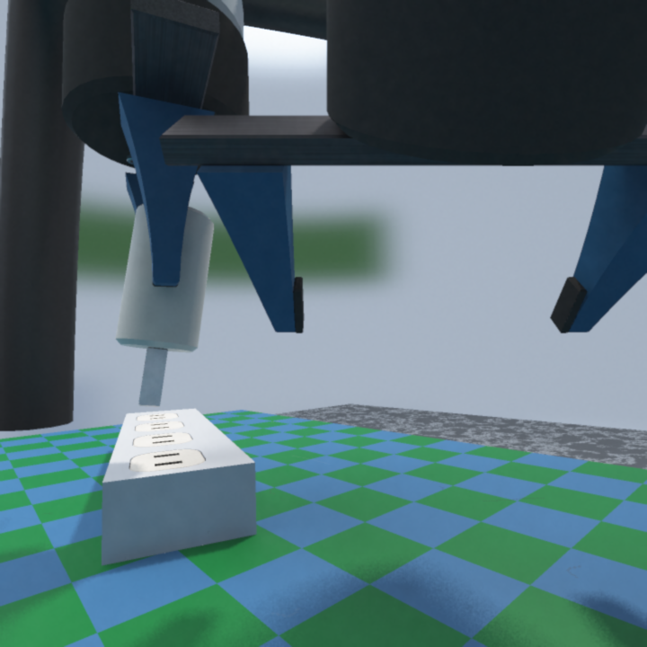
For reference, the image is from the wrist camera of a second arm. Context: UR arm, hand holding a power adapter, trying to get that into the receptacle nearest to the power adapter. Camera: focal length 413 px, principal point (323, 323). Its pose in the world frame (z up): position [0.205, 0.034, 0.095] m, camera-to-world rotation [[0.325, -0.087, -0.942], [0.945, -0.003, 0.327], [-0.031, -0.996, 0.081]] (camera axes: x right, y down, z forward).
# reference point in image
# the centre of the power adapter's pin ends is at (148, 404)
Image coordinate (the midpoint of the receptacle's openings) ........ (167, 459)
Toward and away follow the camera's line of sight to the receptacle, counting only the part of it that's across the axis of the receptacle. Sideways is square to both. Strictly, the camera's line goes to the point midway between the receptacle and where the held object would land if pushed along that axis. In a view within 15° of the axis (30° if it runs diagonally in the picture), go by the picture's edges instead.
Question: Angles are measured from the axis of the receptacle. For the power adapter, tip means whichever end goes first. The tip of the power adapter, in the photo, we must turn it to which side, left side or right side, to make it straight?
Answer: right
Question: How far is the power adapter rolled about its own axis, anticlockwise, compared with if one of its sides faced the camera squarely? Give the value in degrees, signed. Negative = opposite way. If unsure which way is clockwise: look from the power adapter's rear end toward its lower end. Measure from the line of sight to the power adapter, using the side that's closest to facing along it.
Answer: 1.5
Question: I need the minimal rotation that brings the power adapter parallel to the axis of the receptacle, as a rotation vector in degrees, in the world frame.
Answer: [8, 1, 0]
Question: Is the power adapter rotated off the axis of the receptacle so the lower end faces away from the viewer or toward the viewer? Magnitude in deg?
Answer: toward, 0.7°
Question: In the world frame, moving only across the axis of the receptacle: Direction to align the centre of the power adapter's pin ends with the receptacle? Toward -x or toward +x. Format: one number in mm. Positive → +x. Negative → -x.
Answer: -0.6
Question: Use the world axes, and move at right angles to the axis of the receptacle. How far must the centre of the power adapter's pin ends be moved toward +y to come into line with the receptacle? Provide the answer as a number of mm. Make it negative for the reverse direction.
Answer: 5.9
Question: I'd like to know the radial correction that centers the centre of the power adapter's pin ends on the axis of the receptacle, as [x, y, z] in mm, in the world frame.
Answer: [-0.6, 5.9, 0.0]
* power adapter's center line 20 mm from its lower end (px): (157, 345)
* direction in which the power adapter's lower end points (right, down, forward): [-0.09, 0.99, -0.14]
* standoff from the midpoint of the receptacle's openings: 18.5 mm
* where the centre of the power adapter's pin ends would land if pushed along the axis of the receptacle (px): (148, 461)
